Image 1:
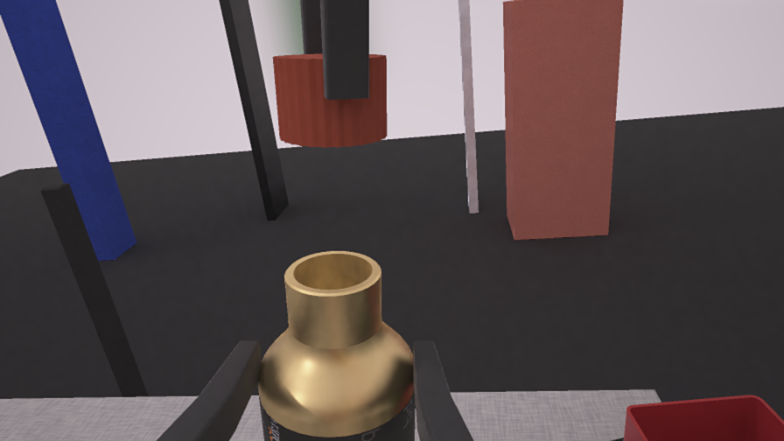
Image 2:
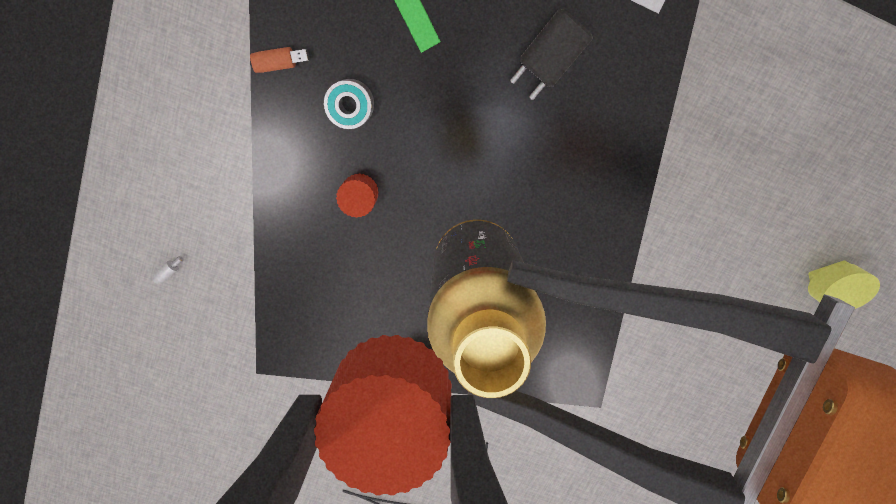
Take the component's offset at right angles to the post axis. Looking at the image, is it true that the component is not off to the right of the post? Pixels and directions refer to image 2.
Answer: Yes

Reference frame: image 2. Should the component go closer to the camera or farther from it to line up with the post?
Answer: Farther

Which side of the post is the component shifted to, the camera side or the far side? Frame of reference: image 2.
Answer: The camera side, 6 mm.

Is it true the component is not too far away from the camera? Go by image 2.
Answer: Yes
